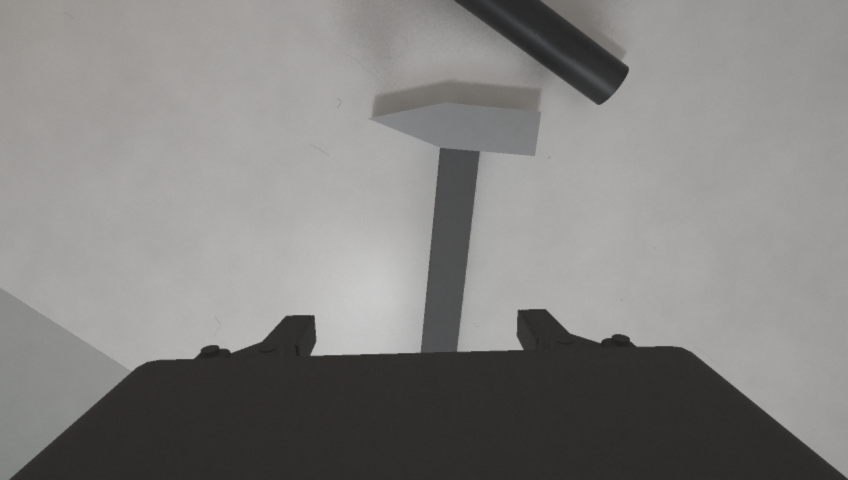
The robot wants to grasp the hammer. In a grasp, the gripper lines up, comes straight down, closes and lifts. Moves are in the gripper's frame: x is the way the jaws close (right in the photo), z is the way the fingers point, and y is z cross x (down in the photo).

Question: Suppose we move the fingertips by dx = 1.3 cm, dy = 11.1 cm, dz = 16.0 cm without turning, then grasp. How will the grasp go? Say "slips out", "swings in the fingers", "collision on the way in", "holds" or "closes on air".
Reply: swings in the fingers
